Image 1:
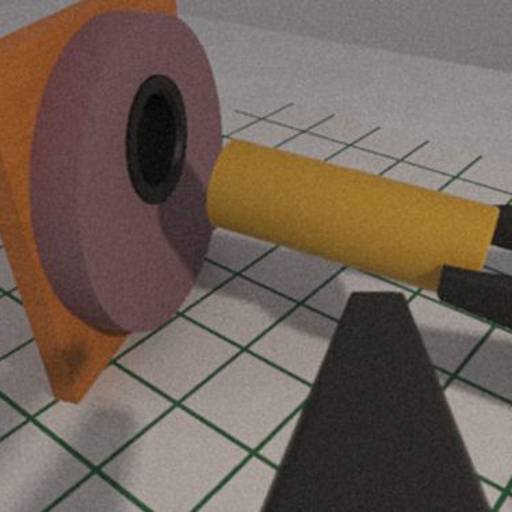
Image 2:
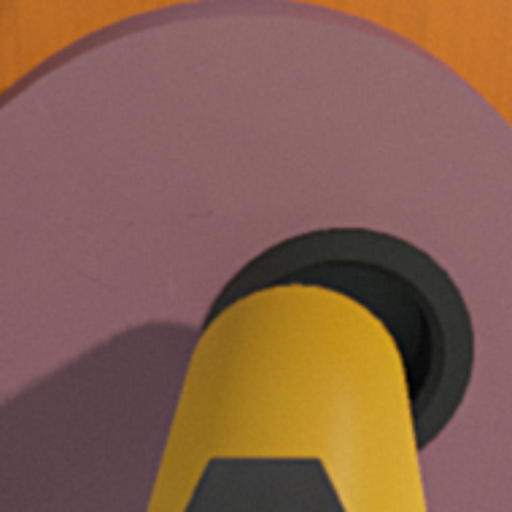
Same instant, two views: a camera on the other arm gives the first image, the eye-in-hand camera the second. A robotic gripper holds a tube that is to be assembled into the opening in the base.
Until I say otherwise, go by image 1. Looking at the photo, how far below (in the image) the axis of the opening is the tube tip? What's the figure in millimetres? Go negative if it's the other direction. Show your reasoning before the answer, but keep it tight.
Tip at (227, 183), opening at (161, 141)
Gap along the axis ≈ 31.0 mm
Pushed straight in, it lands at (155, 174)
Its miss has a component of 34.0 px down in the image
Scale that way ≈ 2.51 px/mm
Offset = 34.0 / 2.51 = 13.5 mm
Answer: 13.5
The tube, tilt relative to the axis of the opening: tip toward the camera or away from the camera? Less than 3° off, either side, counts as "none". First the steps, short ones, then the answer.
If it were straight, the tube would be seen about 70° from end-on
It's seen about 69° from end-on
Its back end leans 70 - 69 = 1° toward the camera, so its tip points away from the camera
Answer: none
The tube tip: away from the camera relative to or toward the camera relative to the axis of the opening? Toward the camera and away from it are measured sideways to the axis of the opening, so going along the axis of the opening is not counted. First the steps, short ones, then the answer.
Image 1: tip at (227, 183), opening at (161, 141)
Image 2: tip at (294, 390), opening at (335, 362)
Let g be the gap along the axis, d the offset away from image 1's camera, and s the offset downward in image 1
s ≈ 13.6 mm
In image 1 it looks 26.6 mm out along the axis: 0.9 g + 0.44 d - 0.01 s = 26.6
In image 2 it looks -7.8 mm across the axis (right is positive): -0.7 d - 0.71 s = -7.8
Solving: g = 31.0 mm, d = -2.7 mm
Answer: toward
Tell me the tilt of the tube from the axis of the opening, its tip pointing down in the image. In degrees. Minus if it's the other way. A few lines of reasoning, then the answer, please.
Tip at (227, 183)
50 mm back along its center line: (348, 217)
If it were straight, that would be at (352, 198)
The difference has a component of 18.8 px down in the image
At about 2.68 px/mm, that's 18.8 / 2.68 = 7.0 mm
Its back end leans asin(7.0 / 50) = 8° that way, so its tip points up in the image
Answer: -8
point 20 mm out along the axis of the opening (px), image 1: (207, 146)
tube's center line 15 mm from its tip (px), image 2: (292, 421)
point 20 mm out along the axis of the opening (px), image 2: (349, 407)
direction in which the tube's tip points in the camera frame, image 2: [0.15, -0.41, 0.90]
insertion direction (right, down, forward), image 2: [0.04, -0.49, 0.87]
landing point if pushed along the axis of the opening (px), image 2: (279, 321)
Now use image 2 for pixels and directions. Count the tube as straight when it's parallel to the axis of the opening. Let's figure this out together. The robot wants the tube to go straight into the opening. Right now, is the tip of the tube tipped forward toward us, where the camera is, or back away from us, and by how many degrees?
Back away from us, 7 degrees.
